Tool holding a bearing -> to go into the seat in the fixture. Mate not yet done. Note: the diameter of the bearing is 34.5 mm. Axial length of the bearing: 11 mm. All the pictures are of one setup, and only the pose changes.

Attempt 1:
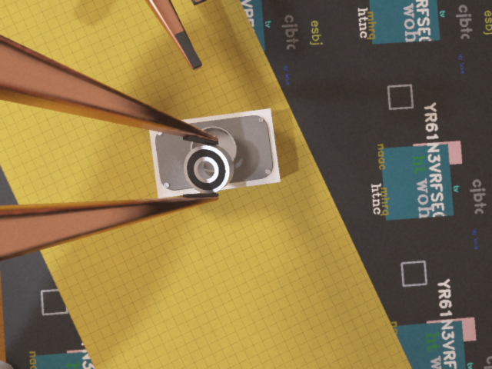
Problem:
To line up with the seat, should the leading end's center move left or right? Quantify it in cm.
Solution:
left, 0.08 cm

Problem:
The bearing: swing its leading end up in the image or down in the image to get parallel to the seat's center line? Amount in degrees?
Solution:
down, 13°
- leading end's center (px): (211, 167)
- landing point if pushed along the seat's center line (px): (214, 169)

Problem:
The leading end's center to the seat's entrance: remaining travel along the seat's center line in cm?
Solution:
Hard to tell when looking along the axis: about 1.00 to 3.00 cm. A look from the side would settle it.

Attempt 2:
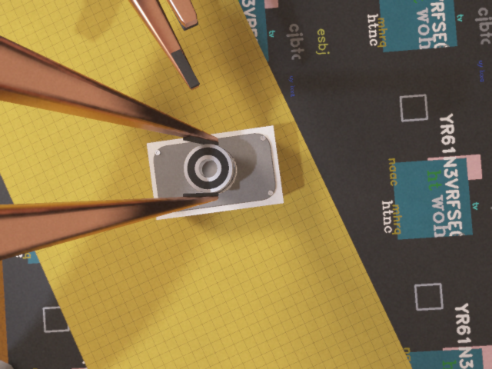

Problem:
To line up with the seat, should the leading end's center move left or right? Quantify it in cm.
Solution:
left, 0.02 cm

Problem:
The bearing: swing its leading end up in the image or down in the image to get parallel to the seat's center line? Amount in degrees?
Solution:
0°
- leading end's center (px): (210, 169)
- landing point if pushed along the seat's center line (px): (212, 170)

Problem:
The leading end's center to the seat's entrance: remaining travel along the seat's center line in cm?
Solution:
Hard to tell when looking along the axis: about 0.20 to 2.10 cm. A look from the side would settle it.

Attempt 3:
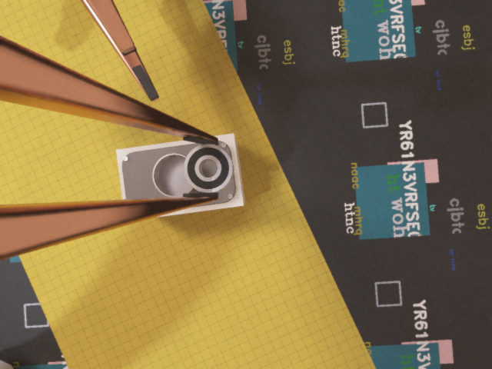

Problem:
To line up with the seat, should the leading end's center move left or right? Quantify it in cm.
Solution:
left, 3.46 cm

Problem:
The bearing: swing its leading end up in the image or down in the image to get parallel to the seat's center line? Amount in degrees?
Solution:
0°
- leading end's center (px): (210, 169)
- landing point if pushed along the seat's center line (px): (215, 171)

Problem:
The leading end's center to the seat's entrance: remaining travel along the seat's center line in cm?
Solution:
Hard to tell from this far: about 1.50 to 3.60 cm. A closer look would settle it.

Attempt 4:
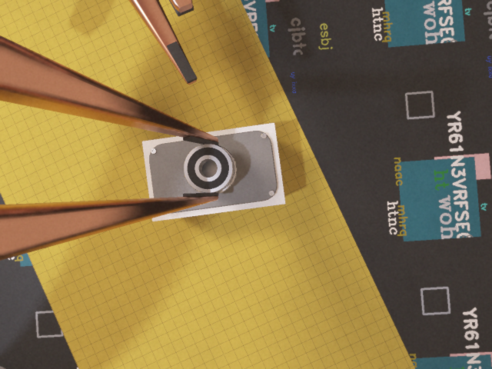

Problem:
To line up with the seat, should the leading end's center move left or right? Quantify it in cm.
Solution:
0.00 cm

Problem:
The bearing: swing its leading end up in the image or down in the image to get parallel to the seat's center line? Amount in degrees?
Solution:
0°
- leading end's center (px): (210, 169)
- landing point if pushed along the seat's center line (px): (210, 169)

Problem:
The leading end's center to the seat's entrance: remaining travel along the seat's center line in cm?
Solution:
Hard to tell when looking along the axis: about 0.00 to 1.20 cm. A look from the side would settle it.

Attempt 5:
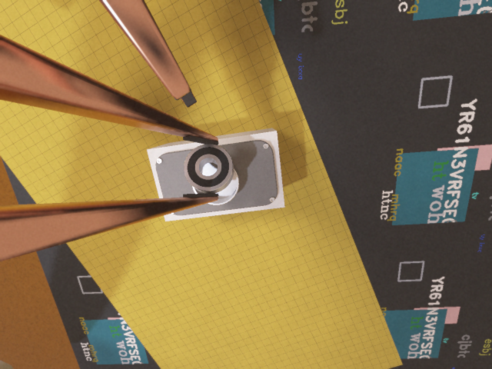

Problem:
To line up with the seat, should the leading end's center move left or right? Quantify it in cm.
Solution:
right, 0.14 cm

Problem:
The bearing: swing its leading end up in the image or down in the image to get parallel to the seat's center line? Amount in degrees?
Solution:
up, 29°
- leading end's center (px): (210, 171)
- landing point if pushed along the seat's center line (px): (212, 168)
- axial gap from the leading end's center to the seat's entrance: 0.85 cm
